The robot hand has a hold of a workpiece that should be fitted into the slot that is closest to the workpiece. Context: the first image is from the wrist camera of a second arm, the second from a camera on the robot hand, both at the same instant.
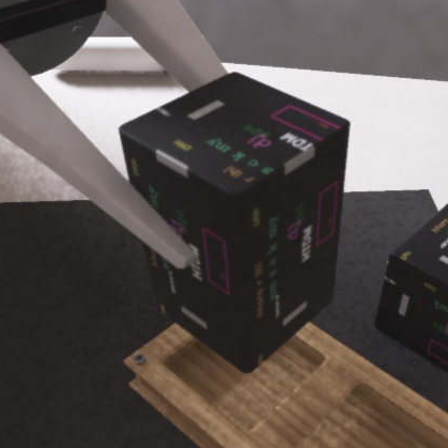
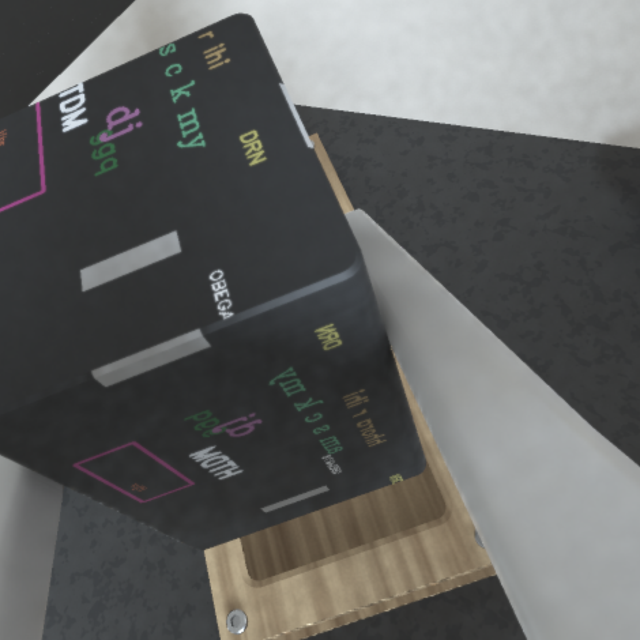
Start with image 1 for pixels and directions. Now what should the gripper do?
It's lined up and straight, so push it straight in.
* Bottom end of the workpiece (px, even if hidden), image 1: [245, 302]
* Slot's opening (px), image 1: [245, 359]
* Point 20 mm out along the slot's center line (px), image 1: [245, 331]
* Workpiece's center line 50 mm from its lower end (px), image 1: [240, 208]
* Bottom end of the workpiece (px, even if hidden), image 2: [275, 398]
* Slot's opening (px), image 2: [314, 447]
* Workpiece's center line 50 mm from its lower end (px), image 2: [202, 302]
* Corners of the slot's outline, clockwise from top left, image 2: [207, 395], [370, 331], [450, 513], [249, 583]
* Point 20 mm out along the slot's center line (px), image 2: [296, 424]
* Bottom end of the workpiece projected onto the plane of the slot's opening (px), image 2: [314, 447]
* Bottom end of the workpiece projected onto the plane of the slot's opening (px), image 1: [245, 359]
